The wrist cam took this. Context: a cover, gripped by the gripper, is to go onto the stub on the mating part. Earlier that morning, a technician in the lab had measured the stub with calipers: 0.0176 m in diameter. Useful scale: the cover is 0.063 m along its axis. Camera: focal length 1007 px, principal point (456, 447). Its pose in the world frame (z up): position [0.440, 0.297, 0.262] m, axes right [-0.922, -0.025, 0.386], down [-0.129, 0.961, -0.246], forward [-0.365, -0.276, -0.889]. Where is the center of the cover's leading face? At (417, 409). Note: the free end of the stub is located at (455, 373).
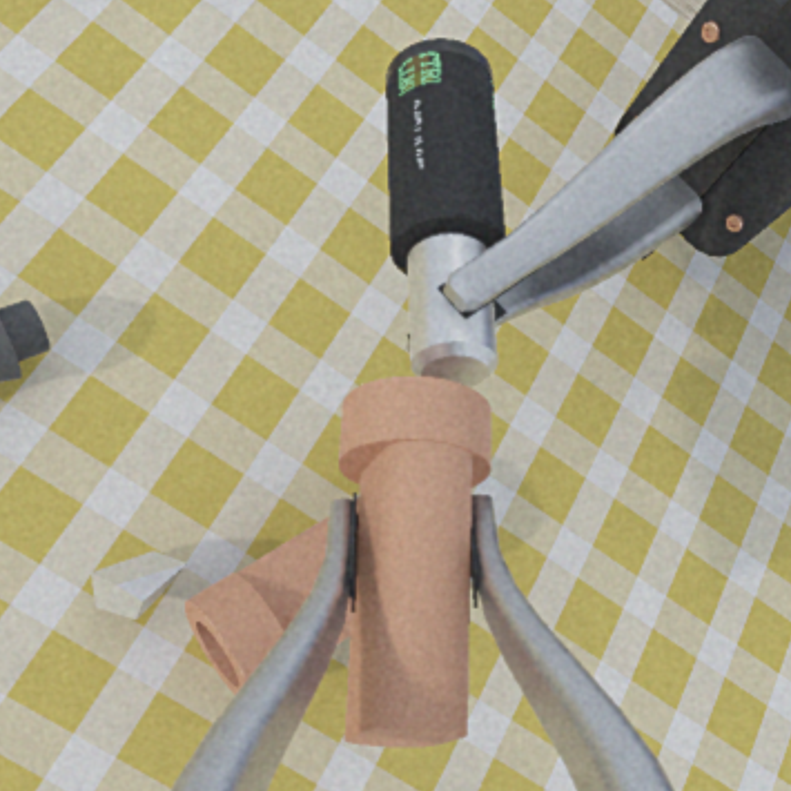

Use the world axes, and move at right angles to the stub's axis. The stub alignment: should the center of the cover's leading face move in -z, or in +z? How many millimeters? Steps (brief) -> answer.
Move right ≈ 7.8 mm, along [-0.92, -0.07, 0.38]
Move away from the camera ≈ -1.1 mm, along [-0.39, 0.17, -0.91]
z: 7.8 × 0.38 + -1.1 × -0.91 = 4.0 mm
=> +z, 4.0 mm

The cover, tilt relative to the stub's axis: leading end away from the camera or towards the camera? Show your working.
Leading end at (417, 409)
50 mm back along its center line: (407, 662)
If it were straight, that would be at (425, 659)
The difference has a component of 3.8 px away from the camera
At about 1.42 px/mm, that's 3.8 / 1.42 = 2.7 mm
Its tail end leans asin(2.7 / 50) = 3° that way, so its leading end points towards the camera
=> Towards

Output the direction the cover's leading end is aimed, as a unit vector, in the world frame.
[-0.04, -0.99, -0.11]

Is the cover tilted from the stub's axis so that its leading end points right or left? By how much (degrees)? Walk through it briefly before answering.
Leading end at (417, 409)
50 mm back along its center line: (407, 662)
If it were straight, that would be at (425, 659)
The difference has a component of 19.0 px left
At about 5.64 px/mm, that's 19.0 / 5.64 = 3.4 mm
Its tail end leans asin(3.4 / 50) = 4° that way, so its leading end points right
=> Right, 4 degrees

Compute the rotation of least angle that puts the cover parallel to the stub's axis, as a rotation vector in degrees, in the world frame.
[4, 0, 2]

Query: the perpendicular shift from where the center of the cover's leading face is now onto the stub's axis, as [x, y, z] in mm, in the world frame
[-6.8, -0.8, 4.0]
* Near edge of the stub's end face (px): (454, 355)
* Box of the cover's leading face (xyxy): [343, 375, 491, 438]
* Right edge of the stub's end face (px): (488, 371)
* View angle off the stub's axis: 60 degrees
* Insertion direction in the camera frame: [-0.05, -0.90, 0.44]
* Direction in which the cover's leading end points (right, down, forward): [0.02, -0.92, 0.39]
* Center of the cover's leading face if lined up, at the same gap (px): (456, 404)
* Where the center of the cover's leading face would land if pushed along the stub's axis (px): (416, 377)
